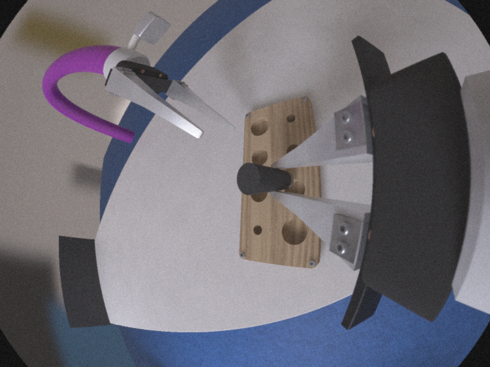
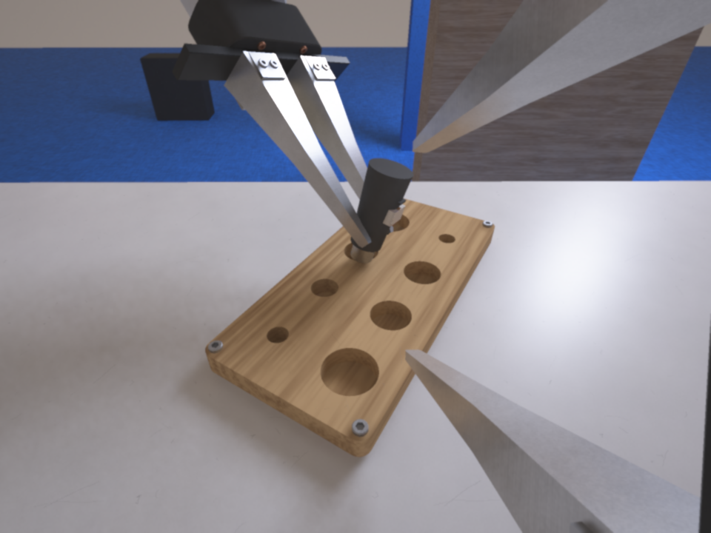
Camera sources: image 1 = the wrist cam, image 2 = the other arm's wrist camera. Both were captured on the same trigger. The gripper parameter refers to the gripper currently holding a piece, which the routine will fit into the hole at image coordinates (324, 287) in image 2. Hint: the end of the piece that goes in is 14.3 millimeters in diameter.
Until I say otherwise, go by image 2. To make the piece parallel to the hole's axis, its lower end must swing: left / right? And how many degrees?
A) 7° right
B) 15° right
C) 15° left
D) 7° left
B

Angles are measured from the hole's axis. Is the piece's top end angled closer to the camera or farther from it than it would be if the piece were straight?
It's angled farther from the camera.

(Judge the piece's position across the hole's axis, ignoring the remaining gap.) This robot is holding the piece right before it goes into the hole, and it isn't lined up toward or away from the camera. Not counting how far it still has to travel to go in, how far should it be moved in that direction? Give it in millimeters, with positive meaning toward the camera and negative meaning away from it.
+24.9 mm

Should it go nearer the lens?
Yes

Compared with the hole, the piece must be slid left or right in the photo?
Left
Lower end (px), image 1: [288, 180]
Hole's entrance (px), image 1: [293, 151]
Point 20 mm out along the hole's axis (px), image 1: [286, 144]
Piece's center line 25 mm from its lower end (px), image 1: [274, 179]
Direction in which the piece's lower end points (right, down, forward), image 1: [0.72, 0.00, 0.70]
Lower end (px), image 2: [361, 256]
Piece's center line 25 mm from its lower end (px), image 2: [372, 222]
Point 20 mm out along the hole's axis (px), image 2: [323, 260]
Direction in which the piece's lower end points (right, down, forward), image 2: [-0.25, 0.80, 0.55]
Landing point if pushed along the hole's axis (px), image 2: [361, 261]
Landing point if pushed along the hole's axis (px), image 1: [289, 180]
